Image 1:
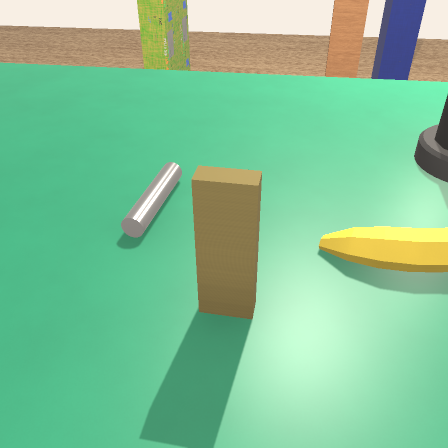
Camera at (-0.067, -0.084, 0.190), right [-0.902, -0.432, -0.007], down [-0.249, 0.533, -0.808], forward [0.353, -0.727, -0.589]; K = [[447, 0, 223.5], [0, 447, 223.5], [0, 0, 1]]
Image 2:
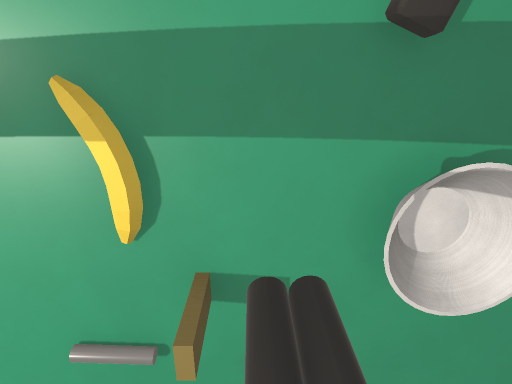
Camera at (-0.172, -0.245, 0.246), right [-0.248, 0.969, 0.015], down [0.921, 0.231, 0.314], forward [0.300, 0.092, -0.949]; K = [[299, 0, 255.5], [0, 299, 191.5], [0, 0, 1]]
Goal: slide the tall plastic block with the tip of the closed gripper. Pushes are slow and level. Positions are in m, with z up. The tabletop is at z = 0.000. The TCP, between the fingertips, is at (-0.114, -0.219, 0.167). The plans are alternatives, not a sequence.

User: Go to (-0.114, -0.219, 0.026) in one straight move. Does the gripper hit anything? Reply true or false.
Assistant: false

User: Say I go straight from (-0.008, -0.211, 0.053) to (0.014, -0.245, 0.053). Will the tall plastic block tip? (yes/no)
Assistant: yes
